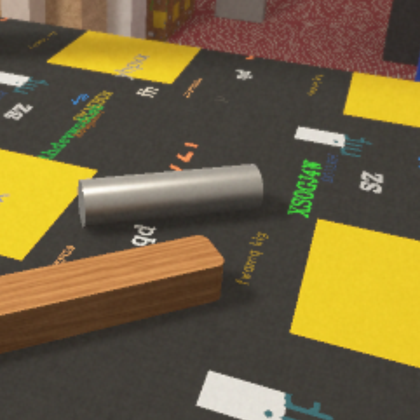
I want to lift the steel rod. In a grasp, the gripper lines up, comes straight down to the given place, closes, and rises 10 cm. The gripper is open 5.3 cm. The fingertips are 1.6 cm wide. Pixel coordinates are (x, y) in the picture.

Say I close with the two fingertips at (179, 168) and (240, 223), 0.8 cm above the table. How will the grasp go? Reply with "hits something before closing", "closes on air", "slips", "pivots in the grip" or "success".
success
